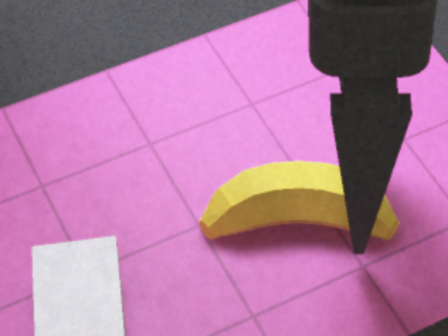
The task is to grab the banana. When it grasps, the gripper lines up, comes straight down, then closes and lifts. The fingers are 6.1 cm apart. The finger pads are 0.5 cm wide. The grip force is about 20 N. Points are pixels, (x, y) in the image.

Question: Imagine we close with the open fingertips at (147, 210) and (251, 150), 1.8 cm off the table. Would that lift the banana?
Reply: No.
